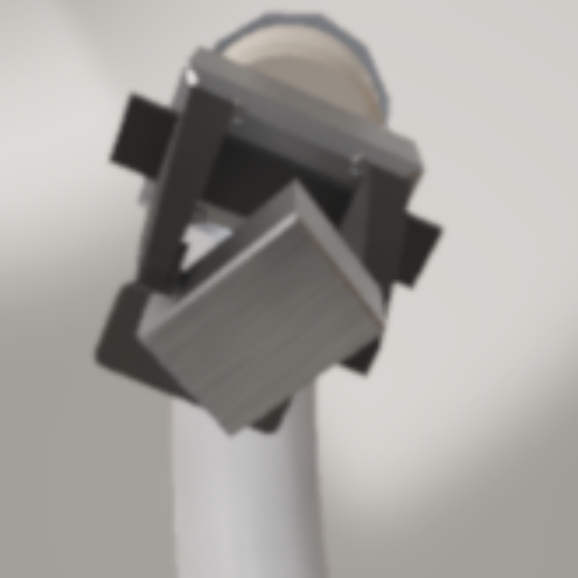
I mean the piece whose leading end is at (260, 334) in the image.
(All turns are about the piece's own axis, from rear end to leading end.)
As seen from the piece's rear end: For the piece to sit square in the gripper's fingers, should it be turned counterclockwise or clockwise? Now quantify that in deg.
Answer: clockwise, 29°

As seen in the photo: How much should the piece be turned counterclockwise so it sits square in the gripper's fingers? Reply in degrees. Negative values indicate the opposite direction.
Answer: 29

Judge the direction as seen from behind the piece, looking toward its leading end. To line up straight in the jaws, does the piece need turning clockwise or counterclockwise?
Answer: clockwise
